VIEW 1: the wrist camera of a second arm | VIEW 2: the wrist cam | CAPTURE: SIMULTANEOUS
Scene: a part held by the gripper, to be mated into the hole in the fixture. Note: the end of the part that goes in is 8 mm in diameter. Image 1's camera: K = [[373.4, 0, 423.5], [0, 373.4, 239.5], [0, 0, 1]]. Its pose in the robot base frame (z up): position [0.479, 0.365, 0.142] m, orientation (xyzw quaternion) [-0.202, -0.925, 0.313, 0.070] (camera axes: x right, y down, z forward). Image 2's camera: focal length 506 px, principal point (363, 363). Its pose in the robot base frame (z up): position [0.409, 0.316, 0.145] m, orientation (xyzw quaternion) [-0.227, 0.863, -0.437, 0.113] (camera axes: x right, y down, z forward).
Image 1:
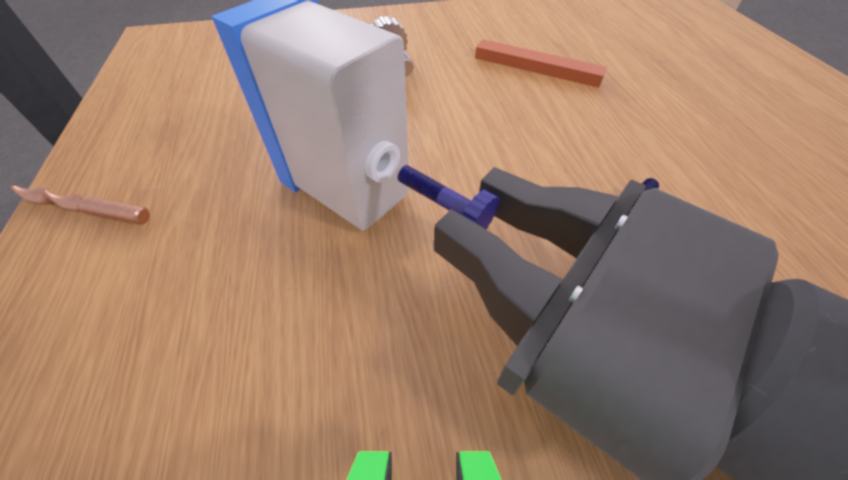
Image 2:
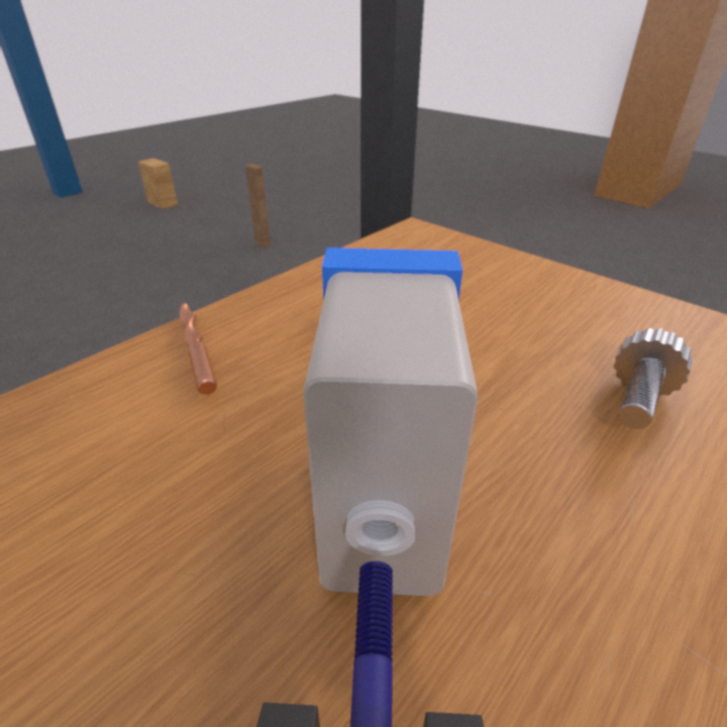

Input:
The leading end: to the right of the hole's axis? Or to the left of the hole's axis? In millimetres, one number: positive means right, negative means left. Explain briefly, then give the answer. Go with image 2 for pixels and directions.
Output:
Leading end at (376, 569), hole at (380, 535)
Gap along the axis ≈ 9.8 mm
Pushed straight in, it lands at (377, 532)
Its miss has a component of 3.0 px left
Scale that way ≈ 4.05 px/mm
Offset = 3.0 / 4.05 = 0.7 mm
Final answer: -0.7
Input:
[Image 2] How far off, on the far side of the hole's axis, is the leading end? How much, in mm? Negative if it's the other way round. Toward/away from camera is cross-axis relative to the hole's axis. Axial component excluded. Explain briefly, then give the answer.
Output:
Image 2: leading end at (376, 569), hole at (380, 535)
Image 1: leading end at (402, 173), hole at (386, 164)
Let g be the gap along the axis, d the offset away from image 2's camera, and s the offset to the right in image 2
s ≈ -0.7 mm
In image 2 it looks 7.5 mm out along the axis: 0.82 g + 0.57 d = 7.5
In image 1 it looks -0.1 mm across the axis (down is positive): 0.62 d - 0.78 s = -0.1
Solving: g = 9.9 mm, d = -1.0 mm
Final answer: -1.0
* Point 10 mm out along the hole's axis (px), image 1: (404, 174)
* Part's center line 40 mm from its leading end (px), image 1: (484, 219)
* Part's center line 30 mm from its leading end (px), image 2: (371, 720)
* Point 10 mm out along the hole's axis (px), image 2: (379, 573)
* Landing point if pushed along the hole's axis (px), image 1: (385, 163)
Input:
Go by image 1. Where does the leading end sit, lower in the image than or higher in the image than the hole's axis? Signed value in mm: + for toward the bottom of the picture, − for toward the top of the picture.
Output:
-0.1
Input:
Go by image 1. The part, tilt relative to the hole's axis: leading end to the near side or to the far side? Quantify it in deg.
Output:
0°
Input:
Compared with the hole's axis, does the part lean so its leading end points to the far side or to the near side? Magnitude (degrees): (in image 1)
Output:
0°
